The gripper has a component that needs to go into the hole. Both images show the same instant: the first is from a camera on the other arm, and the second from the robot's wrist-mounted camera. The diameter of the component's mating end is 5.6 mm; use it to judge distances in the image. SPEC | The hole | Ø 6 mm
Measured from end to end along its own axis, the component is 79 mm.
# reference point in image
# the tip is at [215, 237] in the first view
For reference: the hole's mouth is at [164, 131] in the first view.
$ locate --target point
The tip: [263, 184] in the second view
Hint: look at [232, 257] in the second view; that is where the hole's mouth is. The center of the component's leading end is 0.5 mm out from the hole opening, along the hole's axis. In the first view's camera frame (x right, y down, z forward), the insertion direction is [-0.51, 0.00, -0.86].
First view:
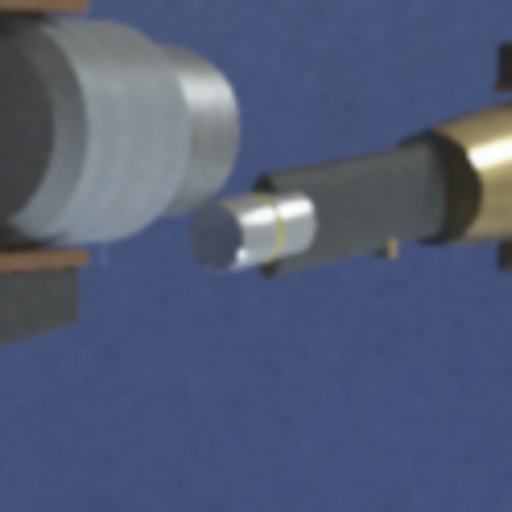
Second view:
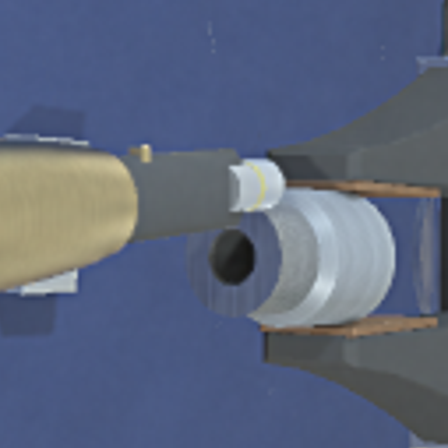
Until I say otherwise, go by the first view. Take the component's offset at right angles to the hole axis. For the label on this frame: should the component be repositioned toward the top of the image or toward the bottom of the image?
Top
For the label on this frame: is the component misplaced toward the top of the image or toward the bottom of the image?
Bottom
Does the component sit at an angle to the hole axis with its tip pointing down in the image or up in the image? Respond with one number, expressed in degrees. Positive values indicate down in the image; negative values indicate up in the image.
5
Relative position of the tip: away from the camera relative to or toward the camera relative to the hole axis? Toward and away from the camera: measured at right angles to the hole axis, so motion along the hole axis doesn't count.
toward
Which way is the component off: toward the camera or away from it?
Toward the camera, 4 mm.
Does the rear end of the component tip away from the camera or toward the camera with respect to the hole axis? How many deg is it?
toward, 5°
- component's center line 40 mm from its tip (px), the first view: [463, 181]
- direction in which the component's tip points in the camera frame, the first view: [-0.58, 0.09, -0.81]
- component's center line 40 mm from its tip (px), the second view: [52, 208]
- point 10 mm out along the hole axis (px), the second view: [179, 257]
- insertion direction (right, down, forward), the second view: [0.66, 0.02, 0.75]
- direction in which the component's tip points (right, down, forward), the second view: [0.59, -0.07, 0.80]
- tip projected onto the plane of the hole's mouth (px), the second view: [265, 184]
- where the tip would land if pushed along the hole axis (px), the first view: [212, 237]
